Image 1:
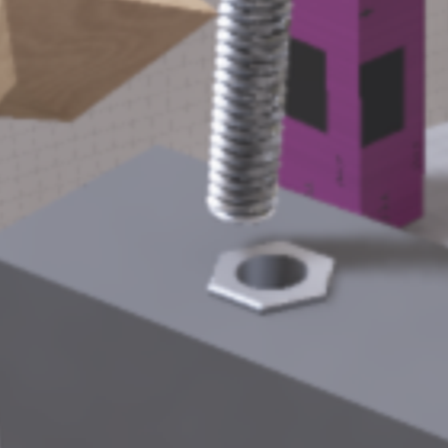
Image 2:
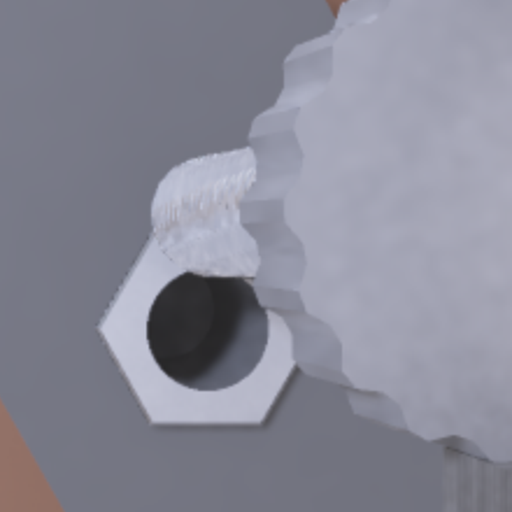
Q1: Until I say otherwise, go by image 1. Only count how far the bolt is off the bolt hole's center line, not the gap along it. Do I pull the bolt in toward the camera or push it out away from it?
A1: Pull it in toward the camera, 11 mm.
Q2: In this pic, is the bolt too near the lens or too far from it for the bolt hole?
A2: Too far
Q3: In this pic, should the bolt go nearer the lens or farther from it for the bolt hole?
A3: Nearer
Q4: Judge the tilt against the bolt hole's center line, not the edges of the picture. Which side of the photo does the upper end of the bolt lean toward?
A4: The right.
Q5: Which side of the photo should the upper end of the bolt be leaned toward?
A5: The left.
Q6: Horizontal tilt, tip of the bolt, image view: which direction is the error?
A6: Left
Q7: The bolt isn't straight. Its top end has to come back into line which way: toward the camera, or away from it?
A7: toward
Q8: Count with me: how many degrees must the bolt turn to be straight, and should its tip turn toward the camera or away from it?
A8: 2.4 degrees, away from the camera.
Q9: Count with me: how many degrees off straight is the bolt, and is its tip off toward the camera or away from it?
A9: 2.4 degrees, toward the camera.
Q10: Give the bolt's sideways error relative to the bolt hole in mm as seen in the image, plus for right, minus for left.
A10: -5 mm
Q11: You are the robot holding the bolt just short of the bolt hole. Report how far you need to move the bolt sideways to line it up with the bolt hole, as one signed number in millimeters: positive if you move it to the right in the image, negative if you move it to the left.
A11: +5 mm
